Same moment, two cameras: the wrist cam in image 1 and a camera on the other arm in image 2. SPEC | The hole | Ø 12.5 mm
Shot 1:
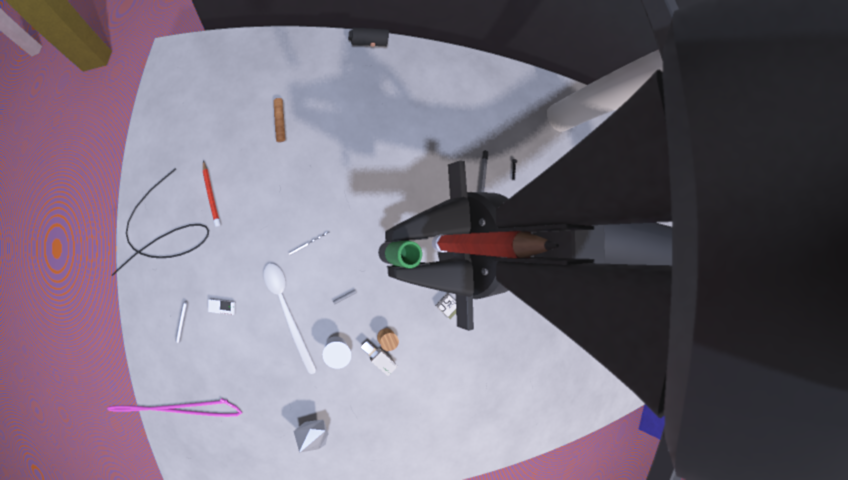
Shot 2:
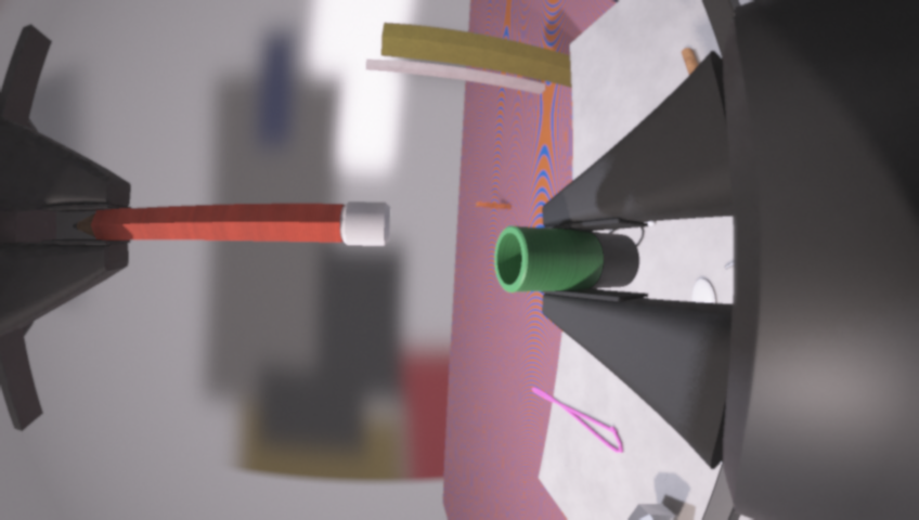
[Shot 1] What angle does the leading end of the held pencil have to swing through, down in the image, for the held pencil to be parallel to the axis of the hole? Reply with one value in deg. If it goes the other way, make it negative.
1

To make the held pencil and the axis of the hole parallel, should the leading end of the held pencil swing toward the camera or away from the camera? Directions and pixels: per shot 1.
toward

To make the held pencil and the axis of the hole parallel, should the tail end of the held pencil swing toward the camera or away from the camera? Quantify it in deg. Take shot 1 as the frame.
away, 11°
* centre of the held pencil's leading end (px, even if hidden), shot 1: [439, 243]
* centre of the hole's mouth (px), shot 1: [410, 254]
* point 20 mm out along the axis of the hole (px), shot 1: [425, 255]
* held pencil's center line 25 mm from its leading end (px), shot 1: [456, 243]
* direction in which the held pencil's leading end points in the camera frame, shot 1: [-0.25, 0.00, 0.97]
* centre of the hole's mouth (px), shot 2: [508, 258]
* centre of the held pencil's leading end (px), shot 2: [390, 224]
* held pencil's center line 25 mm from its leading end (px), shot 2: [271, 222]
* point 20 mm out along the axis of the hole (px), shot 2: [426, 257]
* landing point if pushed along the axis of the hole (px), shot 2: [517, 230]
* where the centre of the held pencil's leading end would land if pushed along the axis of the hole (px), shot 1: [416, 242]

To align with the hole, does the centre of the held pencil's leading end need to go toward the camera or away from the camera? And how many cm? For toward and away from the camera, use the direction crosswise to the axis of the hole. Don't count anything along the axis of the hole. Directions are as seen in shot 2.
away, 0.4 cm

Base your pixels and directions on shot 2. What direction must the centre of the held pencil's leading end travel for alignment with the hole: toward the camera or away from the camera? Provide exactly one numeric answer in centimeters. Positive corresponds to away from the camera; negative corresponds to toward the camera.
0.4
